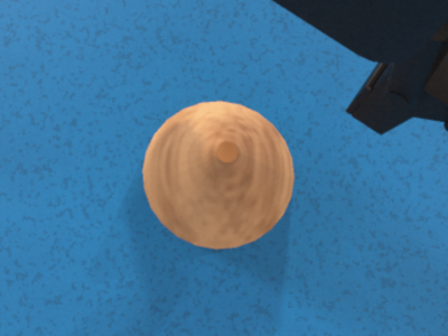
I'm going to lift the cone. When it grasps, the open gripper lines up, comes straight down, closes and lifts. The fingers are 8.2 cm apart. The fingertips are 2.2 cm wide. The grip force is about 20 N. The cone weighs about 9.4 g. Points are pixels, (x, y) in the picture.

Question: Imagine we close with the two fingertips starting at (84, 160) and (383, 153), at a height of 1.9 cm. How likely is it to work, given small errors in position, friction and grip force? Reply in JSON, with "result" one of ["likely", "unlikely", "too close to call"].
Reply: {"result": "too close to call"}
